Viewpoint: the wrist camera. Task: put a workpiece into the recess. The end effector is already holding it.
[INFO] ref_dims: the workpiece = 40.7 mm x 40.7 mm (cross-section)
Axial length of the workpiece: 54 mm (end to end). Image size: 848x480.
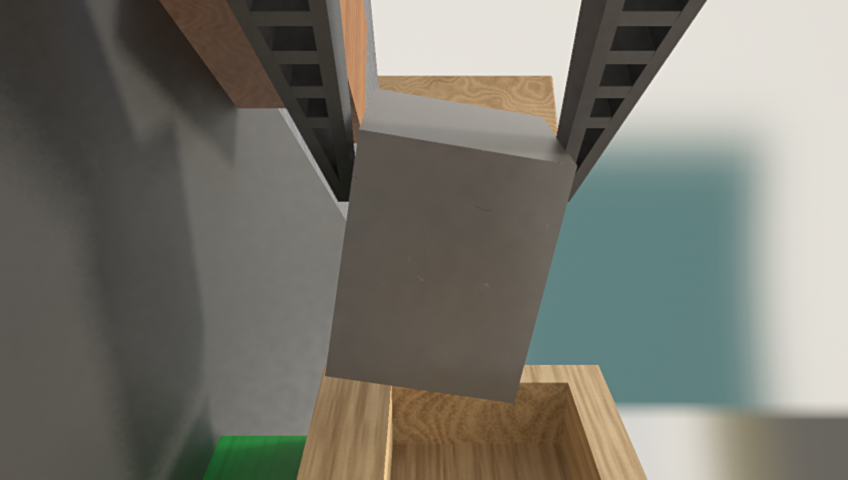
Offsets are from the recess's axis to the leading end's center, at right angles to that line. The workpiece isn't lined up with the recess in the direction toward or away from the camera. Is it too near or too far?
Too far
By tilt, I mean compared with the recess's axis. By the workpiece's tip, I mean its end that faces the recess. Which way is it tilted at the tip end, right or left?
left
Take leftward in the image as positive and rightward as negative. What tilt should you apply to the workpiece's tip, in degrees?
-10°
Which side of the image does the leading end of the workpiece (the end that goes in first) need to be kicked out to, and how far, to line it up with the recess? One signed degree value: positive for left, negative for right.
-10°
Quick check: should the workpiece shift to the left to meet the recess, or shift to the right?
It should shift to the right.
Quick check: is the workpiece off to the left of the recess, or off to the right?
It's off to the left.
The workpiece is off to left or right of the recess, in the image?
Left
